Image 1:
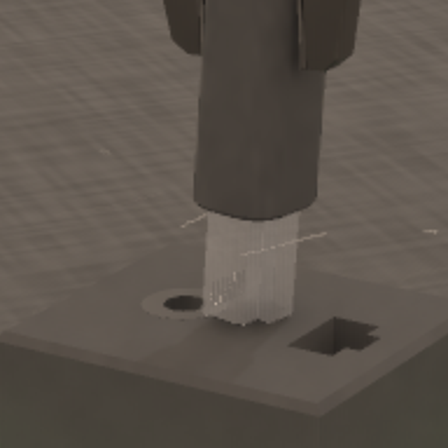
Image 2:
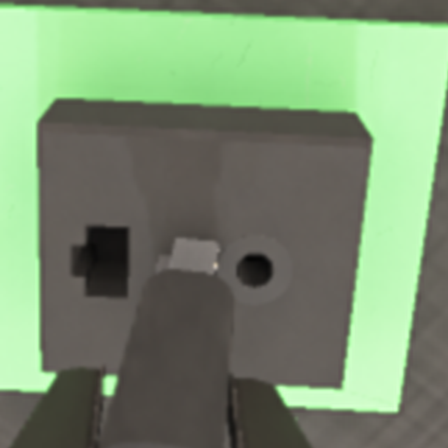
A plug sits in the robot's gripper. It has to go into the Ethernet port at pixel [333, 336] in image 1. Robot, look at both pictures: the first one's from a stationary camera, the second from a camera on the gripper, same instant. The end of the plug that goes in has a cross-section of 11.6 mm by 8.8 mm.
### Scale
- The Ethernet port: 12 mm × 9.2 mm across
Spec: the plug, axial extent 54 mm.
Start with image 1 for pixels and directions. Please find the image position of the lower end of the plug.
(247, 310)

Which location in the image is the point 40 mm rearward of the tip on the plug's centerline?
(267, 17)

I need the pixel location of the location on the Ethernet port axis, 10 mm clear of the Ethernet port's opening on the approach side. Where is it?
(332, 264)

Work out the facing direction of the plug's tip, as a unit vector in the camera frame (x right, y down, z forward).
[-0.07, 0.95, 0.32]

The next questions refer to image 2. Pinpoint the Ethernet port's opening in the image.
(106, 262)

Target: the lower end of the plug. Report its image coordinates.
(194, 273)

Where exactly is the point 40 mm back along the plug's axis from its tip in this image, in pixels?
(167, 424)

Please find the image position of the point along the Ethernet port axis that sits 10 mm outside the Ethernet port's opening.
(99, 287)

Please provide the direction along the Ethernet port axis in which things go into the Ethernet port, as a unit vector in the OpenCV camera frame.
[0.05, -0.36, 0.93]

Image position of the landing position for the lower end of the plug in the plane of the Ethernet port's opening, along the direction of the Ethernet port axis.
(194, 271)

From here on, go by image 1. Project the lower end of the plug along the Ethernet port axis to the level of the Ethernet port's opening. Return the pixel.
(247, 314)

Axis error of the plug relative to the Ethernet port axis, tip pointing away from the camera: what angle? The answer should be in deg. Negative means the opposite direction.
-1

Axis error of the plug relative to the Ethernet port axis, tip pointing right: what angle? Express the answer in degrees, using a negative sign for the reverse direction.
-5

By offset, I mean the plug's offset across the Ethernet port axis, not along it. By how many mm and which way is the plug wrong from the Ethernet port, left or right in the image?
11 mm left

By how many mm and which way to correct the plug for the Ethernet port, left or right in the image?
11 mm right

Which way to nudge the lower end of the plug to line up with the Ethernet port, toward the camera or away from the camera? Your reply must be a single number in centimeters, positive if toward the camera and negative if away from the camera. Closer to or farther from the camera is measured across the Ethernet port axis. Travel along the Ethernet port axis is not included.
+0.8
